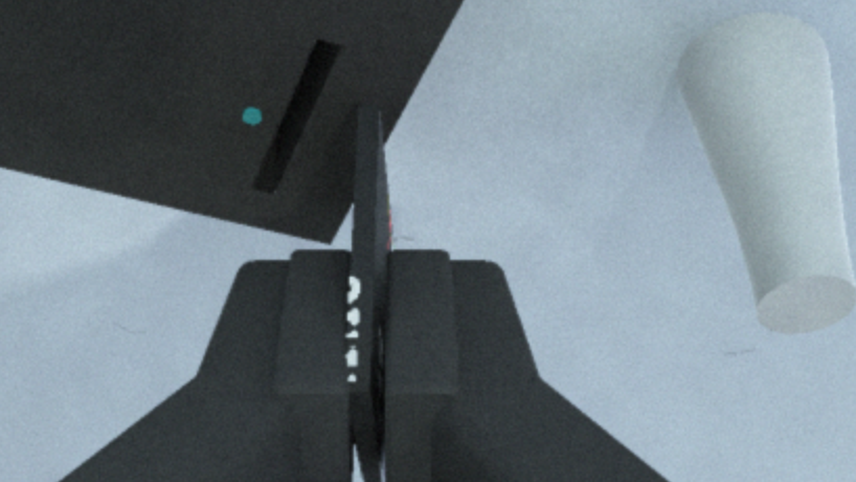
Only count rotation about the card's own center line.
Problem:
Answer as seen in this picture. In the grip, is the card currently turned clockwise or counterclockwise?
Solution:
counterclockwise
